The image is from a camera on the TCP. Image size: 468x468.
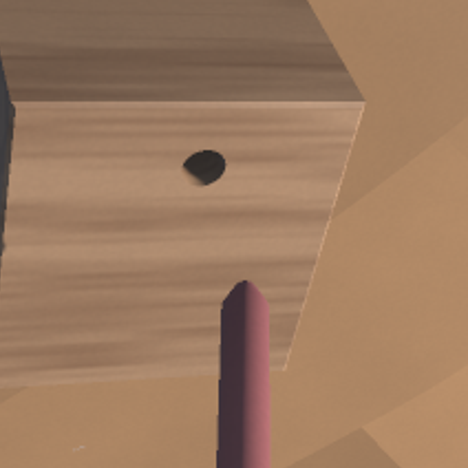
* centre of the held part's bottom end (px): (245, 289)
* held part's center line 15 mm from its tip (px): (244, 383)
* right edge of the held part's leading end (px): (256, 286)
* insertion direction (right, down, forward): [-0.23, -0.64, 0.73]
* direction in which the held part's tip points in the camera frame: [0.04, -0.63, 0.78]
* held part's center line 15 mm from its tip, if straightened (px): (282, 384)
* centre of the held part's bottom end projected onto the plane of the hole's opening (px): (203, 180)

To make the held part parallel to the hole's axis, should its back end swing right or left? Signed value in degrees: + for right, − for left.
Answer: 14

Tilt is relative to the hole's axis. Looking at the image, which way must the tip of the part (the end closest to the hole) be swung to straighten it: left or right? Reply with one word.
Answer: left

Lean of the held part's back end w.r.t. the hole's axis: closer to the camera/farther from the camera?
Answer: closer

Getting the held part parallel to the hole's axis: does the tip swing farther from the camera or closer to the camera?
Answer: closer

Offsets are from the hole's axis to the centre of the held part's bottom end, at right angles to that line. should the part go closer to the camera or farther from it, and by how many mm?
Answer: closer to the camera, 2 mm

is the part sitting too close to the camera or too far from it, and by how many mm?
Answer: too far from the camera, 2 mm
